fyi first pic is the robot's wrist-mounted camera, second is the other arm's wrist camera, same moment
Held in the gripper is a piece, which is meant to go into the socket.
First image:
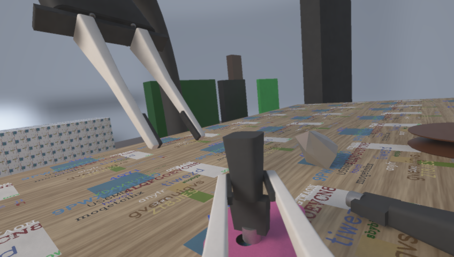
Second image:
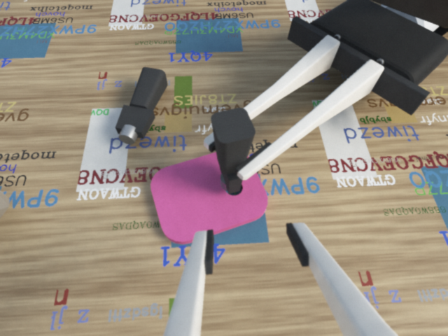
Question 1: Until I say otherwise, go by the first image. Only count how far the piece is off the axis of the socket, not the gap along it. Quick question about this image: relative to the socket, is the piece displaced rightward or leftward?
It's displaced rightward.
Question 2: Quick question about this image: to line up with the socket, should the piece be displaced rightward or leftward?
It should be displaced leftward.
